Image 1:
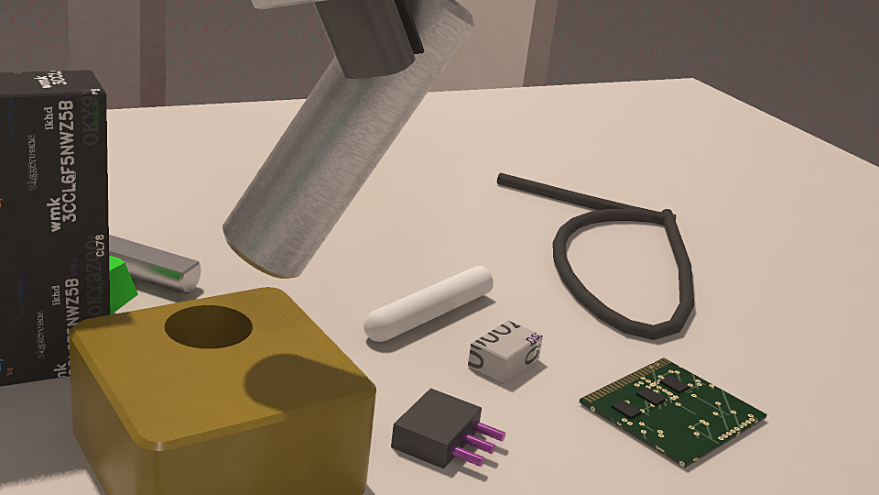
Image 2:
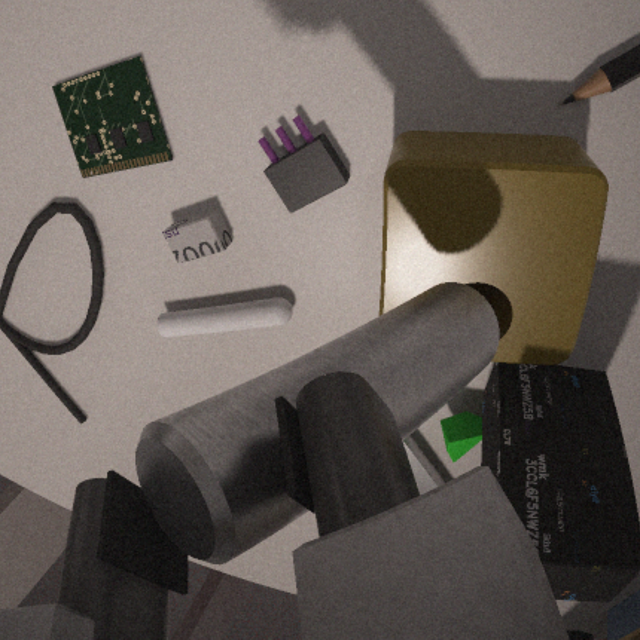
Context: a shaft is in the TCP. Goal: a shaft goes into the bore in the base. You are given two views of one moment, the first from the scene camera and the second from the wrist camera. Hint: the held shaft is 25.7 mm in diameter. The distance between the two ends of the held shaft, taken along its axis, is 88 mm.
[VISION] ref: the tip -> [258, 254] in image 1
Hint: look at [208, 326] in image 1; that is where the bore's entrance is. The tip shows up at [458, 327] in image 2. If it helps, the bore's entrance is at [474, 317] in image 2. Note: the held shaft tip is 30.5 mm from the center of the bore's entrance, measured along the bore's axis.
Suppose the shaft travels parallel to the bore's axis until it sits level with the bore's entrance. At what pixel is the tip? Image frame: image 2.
[458, 271]

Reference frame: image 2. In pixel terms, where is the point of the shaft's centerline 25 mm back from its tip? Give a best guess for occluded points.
[407, 363]

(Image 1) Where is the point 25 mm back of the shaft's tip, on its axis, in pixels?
[307, 183]

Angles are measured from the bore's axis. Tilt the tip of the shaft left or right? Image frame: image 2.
Left

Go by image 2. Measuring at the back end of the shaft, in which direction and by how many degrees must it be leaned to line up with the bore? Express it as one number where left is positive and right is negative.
-26°

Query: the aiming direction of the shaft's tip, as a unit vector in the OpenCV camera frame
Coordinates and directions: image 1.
[-0.57, 0.78, 0.24]

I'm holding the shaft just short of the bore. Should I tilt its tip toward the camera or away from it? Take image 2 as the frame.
Toward the camera.

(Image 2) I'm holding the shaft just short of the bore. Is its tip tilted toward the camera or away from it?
Away from the camera.

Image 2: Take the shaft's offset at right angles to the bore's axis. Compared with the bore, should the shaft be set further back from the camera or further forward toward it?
Further back

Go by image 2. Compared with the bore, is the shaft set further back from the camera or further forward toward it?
Further forward

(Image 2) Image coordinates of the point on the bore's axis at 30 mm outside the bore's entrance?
[474, 377]

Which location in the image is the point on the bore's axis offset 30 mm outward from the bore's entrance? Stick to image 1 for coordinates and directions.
[211, 235]

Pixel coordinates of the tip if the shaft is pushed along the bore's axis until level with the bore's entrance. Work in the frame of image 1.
[254, 348]
